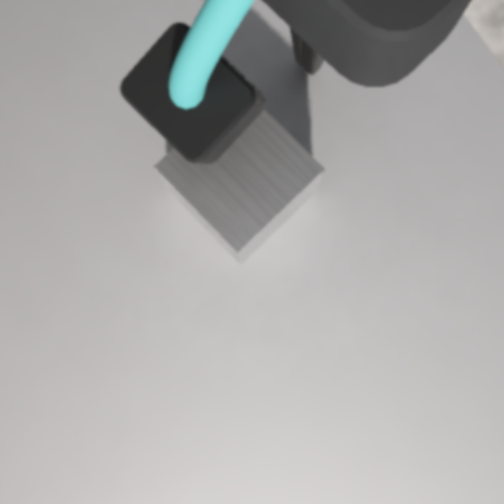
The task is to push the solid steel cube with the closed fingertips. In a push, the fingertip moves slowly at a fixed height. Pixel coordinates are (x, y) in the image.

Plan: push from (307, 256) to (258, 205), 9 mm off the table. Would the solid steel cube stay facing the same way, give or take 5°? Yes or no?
Yes
